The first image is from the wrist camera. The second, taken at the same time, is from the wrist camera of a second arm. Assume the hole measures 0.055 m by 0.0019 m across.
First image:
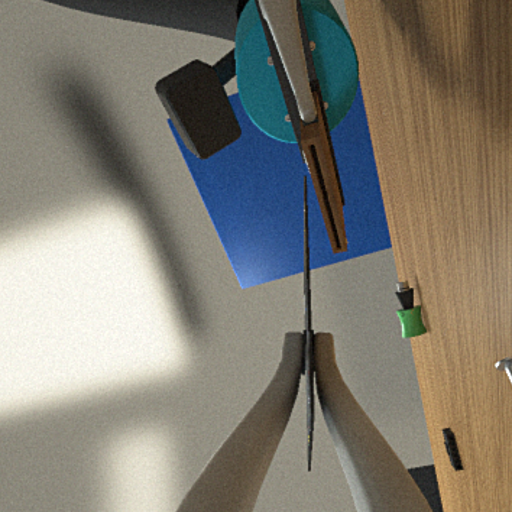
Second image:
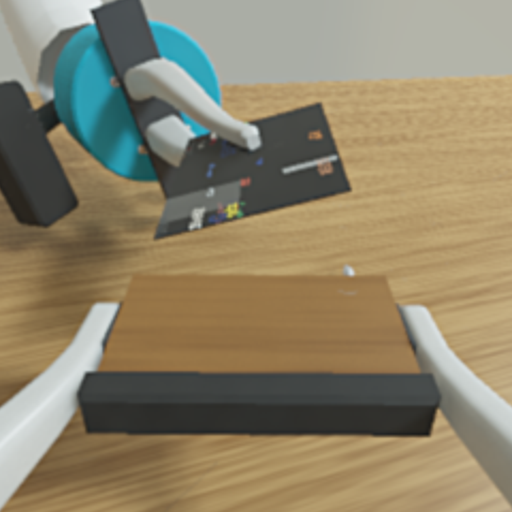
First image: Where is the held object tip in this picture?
(305, 235)
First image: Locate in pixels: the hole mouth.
(327, 204)
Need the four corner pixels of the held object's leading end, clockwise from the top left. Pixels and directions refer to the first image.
(304, 179), (306, 179), (305, 277), (303, 277)
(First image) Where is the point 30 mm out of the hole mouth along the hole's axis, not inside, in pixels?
(331, 253)
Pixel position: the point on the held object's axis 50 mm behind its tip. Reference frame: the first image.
(307, 339)
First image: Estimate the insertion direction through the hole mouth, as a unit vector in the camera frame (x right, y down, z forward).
[-0.03, -0.83, 0.56]
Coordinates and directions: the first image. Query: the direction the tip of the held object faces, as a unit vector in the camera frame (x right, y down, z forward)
[-0.03, -0.83, 0.56]
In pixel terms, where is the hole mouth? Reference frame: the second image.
(259, 287)
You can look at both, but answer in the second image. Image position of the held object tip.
(250, 215)
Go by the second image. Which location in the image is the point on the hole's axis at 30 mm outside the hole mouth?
(259, 231)
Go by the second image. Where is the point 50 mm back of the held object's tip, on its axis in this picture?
(252, 151)
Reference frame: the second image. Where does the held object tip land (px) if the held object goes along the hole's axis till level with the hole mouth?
(248, 251)
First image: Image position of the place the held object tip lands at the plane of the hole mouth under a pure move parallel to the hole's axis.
(304, 204)
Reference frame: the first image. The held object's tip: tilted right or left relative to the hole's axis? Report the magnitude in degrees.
0°
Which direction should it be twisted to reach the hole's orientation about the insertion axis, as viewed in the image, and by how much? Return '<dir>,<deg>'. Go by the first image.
counterclockwise,16
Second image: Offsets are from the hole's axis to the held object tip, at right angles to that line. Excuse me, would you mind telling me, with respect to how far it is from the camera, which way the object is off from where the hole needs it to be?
Too near the camera
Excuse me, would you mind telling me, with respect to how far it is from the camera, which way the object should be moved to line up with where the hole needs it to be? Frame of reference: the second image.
Farther from the camera
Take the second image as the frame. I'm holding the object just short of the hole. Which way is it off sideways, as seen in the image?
Left.
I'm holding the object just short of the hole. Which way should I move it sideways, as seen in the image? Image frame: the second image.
Right.
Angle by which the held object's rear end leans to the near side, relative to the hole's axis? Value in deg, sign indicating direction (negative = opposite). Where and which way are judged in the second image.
0
